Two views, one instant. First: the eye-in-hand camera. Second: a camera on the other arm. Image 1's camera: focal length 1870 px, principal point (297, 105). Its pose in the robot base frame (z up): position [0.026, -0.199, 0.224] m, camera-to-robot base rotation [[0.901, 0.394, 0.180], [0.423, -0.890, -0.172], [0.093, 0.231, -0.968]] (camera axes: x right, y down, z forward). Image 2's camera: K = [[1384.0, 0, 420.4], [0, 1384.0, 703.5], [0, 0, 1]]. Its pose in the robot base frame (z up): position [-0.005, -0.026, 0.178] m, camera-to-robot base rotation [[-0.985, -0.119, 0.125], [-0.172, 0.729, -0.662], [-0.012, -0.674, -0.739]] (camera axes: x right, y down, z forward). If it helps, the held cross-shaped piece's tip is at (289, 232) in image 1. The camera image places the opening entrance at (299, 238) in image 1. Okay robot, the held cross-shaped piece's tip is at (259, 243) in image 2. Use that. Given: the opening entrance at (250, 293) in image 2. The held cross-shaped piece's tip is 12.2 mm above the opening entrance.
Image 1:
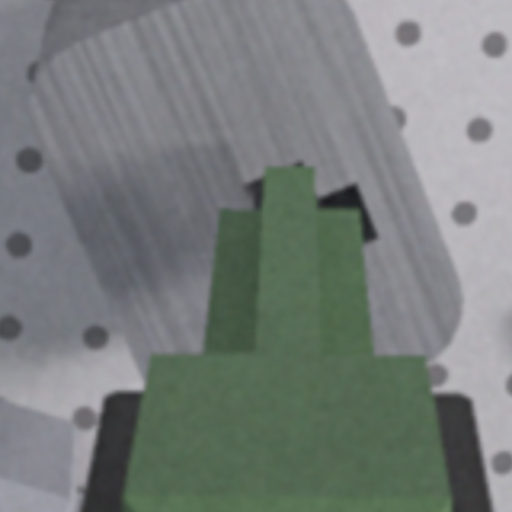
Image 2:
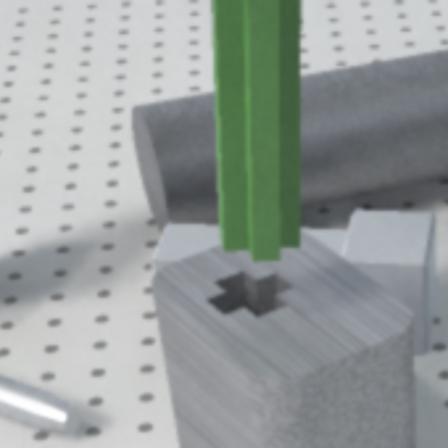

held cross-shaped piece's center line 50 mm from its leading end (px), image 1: (287, 466)
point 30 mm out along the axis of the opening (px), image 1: (332, 340)
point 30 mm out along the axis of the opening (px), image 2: (231, 134)
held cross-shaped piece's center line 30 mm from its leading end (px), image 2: (257, 67)
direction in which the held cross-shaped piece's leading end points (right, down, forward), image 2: [-0.07, 0.71, 0.70]
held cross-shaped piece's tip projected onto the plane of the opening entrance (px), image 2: (266, 304)
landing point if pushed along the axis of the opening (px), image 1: (278, 197)
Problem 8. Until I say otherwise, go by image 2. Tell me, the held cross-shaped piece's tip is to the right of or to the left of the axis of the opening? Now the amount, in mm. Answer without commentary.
right, 2.7 mm
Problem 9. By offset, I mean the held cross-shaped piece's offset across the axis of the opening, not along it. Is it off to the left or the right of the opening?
right
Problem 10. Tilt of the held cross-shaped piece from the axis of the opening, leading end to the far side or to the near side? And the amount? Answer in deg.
near side, 2°
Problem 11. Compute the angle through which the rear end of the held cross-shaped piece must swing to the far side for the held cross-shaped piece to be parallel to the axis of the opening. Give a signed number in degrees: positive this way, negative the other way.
-2
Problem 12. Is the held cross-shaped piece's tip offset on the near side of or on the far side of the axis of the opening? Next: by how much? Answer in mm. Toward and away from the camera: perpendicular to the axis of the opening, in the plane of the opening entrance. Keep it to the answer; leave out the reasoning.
near side, 4.1 mm
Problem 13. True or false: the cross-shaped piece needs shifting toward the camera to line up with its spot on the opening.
False
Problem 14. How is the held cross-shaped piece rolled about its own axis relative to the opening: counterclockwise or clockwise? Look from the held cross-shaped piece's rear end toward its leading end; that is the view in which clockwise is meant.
clockwise
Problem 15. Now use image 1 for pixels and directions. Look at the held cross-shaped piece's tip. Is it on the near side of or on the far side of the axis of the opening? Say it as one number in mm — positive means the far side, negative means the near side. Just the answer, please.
-4.9
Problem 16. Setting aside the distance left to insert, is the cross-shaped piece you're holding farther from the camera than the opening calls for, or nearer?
Nearer
